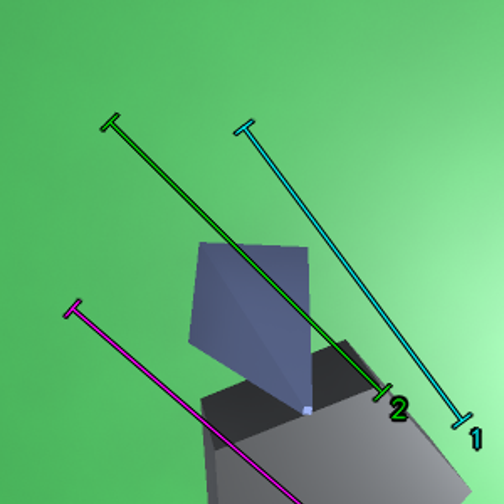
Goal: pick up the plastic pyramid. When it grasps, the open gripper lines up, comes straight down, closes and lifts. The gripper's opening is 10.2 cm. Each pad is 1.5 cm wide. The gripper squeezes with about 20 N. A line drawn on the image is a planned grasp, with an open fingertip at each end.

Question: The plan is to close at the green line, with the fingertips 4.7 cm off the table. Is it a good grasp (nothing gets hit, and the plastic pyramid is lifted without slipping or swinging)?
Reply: No
